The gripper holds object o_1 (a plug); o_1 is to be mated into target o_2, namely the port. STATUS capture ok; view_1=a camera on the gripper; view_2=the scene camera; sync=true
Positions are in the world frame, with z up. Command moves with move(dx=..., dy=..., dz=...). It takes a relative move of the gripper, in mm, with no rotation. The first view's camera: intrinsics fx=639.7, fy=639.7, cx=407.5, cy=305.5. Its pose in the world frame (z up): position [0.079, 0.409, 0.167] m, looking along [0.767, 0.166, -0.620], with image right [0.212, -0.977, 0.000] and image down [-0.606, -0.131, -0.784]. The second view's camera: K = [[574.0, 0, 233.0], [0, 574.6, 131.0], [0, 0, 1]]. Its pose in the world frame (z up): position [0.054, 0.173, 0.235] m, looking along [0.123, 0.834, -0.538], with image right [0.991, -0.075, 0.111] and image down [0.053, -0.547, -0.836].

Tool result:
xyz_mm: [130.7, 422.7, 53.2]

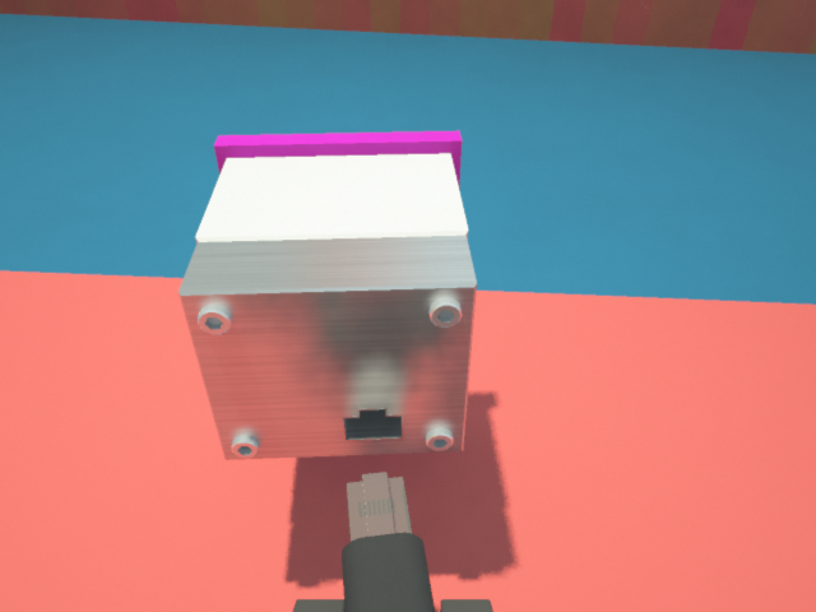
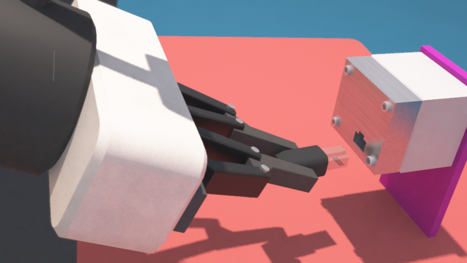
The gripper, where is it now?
[130.7, 422.7, 53.2]

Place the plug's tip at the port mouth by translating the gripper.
move(dx=8.5, dy=2.3, dz=8.9)
